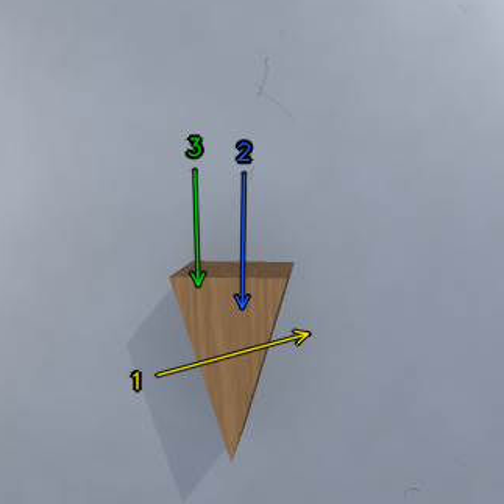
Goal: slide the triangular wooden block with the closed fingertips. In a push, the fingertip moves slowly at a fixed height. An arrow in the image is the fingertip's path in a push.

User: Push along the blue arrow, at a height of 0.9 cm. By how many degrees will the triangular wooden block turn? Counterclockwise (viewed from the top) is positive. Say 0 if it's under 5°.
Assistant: 0
